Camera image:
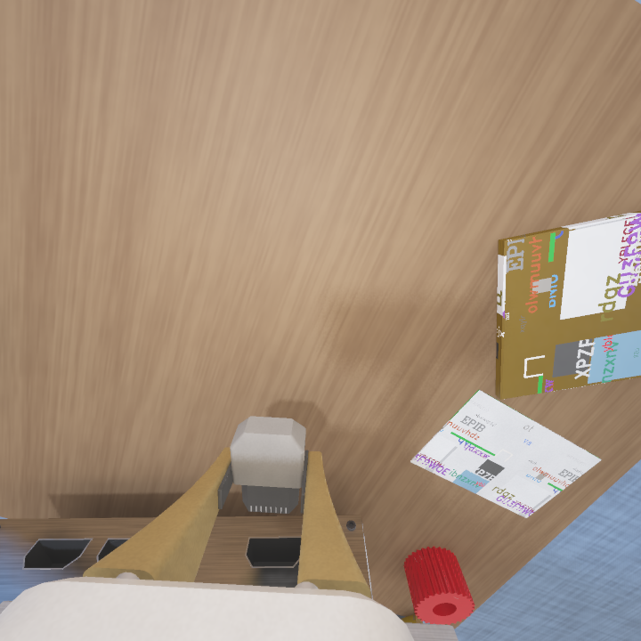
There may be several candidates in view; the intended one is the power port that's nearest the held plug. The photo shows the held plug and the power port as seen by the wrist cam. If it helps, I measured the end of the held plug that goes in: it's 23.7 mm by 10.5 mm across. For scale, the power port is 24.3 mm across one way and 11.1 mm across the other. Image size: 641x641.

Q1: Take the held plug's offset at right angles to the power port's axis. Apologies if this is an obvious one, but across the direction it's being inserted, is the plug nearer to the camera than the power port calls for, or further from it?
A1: further
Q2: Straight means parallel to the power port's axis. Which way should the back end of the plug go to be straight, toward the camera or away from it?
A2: Away from the camera, by 2.9°.
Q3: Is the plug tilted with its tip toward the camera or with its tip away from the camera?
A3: It's tilted 2.9° with its tip away from the camera.
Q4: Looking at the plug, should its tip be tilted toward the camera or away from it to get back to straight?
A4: toward
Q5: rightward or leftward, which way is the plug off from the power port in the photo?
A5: rightward
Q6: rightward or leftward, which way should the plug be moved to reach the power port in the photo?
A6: leftward
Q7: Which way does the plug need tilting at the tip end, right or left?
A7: Right
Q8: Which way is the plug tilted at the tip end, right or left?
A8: Left
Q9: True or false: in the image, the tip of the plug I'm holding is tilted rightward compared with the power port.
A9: False
